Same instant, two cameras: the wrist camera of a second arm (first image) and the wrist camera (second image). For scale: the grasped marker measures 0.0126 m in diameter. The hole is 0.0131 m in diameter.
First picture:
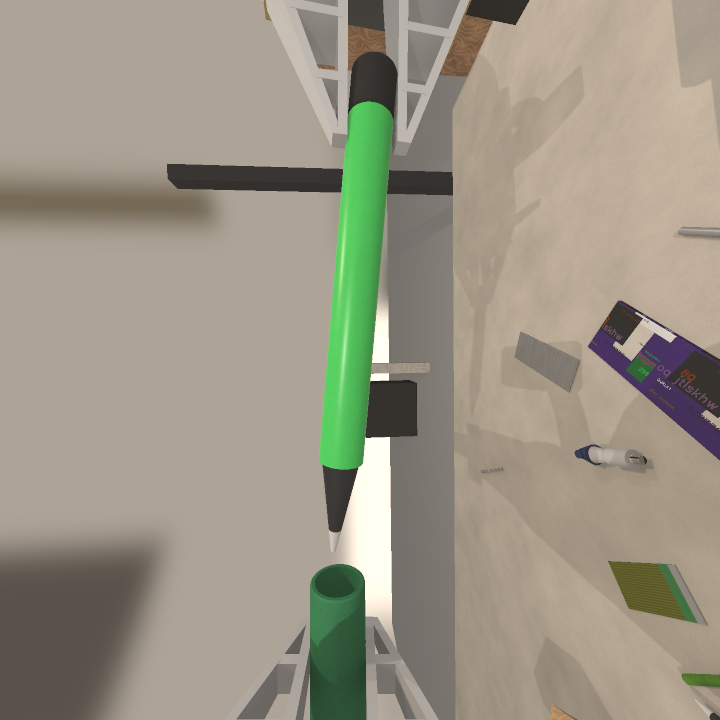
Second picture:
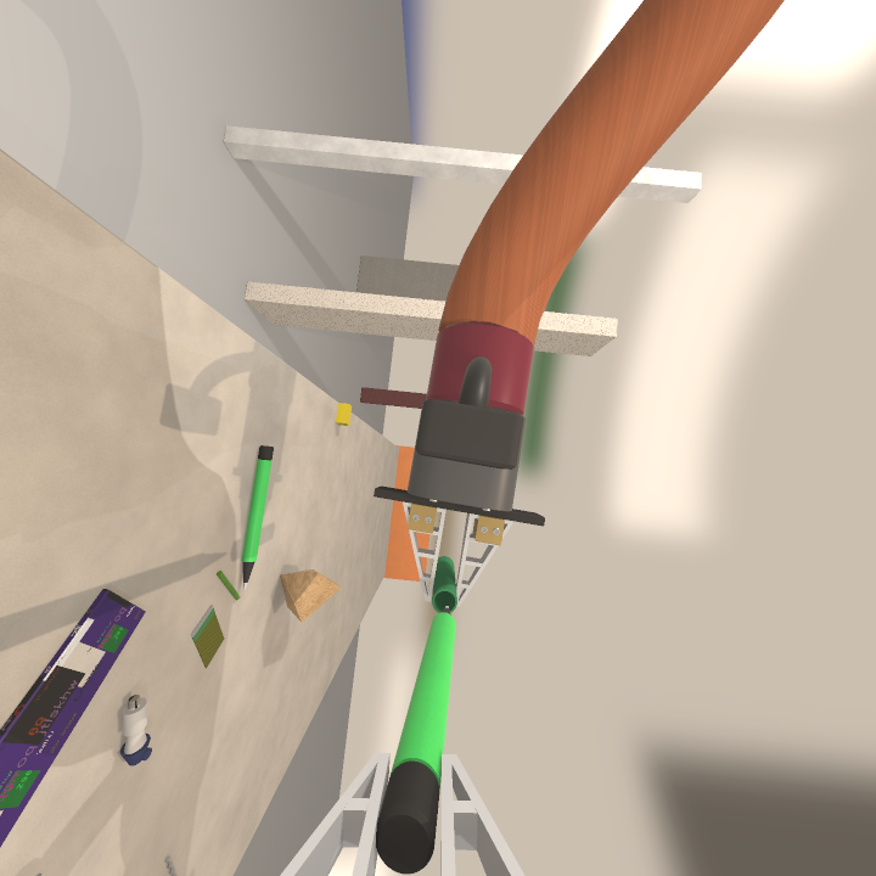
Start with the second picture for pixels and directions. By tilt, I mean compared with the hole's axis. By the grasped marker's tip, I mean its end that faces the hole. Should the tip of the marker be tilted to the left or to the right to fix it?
The tip should be tilted to the left.

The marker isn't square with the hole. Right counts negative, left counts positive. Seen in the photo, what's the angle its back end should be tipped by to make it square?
-4°

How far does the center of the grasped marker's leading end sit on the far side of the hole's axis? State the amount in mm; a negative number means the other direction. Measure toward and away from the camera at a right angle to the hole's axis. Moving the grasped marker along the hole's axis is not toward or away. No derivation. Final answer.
-1

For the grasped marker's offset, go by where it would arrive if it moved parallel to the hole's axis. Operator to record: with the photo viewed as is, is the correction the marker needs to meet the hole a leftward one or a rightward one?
Leftward

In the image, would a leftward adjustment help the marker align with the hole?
Yes

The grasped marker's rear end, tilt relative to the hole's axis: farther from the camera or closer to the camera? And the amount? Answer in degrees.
Closer, 7°

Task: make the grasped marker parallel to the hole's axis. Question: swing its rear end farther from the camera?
Yes
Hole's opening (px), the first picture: (337, 580)
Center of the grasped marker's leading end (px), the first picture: (333, 550)
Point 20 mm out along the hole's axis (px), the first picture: (337, 509)
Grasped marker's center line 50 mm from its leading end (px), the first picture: (348, 377)
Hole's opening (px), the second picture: (444, 601)
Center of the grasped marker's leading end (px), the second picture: (447, 606)
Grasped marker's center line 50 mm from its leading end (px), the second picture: (439, 647)
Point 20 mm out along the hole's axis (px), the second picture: (445, 618)
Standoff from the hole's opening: 9 mm
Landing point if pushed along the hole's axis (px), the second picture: (446, 599)
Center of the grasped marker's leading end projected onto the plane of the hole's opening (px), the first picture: (333, 584)

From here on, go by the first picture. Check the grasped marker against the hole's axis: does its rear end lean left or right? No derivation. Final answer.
Right

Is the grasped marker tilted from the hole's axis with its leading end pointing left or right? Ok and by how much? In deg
Left, 5°
